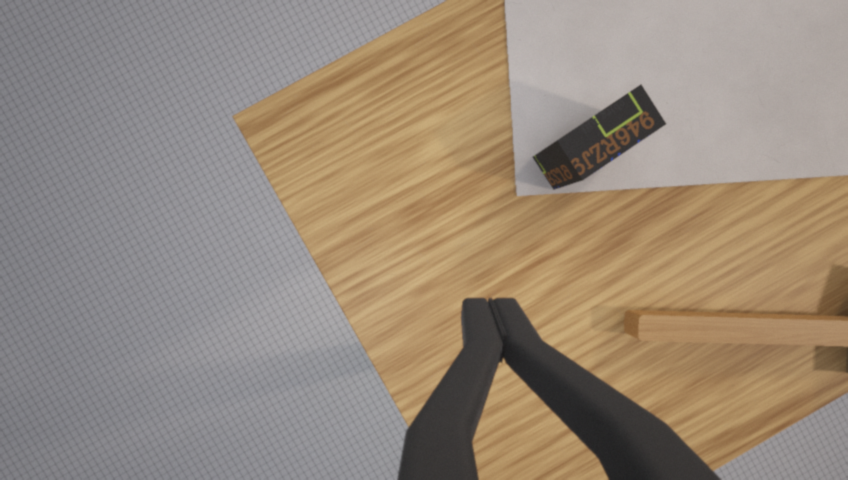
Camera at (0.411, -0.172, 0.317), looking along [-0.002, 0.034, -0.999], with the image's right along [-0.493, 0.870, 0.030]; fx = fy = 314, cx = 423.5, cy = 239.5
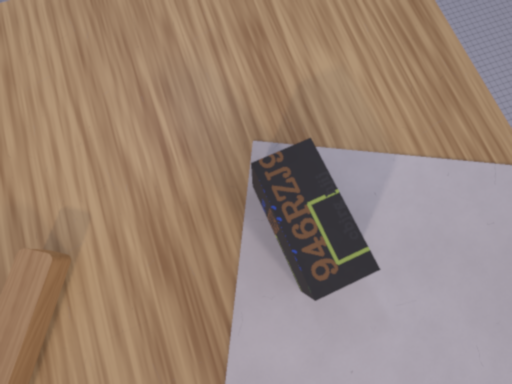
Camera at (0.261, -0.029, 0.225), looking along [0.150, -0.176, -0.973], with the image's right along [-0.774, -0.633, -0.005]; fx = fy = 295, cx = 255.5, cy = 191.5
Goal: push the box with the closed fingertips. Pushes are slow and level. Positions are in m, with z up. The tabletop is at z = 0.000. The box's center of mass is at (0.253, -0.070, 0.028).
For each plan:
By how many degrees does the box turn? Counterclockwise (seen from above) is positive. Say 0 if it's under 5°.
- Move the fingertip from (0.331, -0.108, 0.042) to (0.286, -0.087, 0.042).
0
